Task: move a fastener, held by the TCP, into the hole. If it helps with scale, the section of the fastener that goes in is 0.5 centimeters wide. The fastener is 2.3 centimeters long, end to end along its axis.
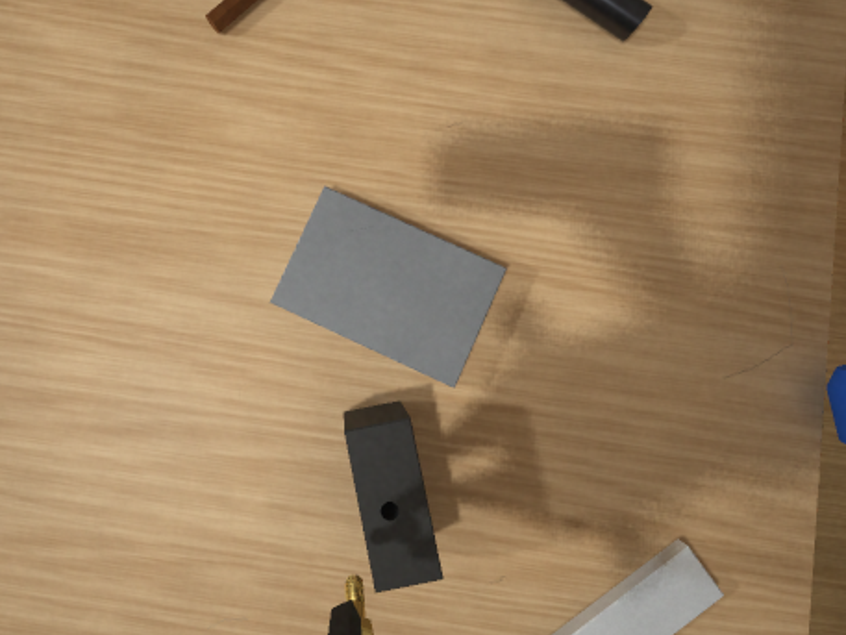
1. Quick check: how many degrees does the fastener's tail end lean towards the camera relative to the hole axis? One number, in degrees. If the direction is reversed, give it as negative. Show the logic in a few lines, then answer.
If it were straight, the fastener would be seen about 27° from end-on
It's seen about 32° from end-on
Its tail end leans 32 - 27 = 5° farther from the camera, so its tip points closer to the camera
Answer: -5

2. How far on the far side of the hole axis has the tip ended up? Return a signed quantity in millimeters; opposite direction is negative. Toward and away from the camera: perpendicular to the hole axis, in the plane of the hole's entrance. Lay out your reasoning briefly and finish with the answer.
Tip at [354, 582], hole at [389, 511]
Gap along the axis ≈ 19.6 mm
Pushed straight in, it lands at [352, 549]
Its miss has a component of 33.1 px farther from the camera
Scale that way ≈ 3.27 px/mm
Offset = 33.1 / 3.27 = 10.1 mm
Answer: 10.1

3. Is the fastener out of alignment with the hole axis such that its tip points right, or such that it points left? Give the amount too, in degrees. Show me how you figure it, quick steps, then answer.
Tip at [354, 582]
10 mm back along its center line: [355, 606]
If it were straight, that would be at [355, 603]
The difference has a component of 0.0 px left
At about 3.88 px/mm, that's 0.0 / 3.88 = 0.0 mm
Its tail end leans asin(0.0 / 10) = 0° that way
Answer: 0°
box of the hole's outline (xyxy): [380, 501, 399, 520]
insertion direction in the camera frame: [0.01, 0.08, 1.00]
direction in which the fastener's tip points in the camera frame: [0.00, 0.00, 1.00]
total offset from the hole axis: 16.6 mm
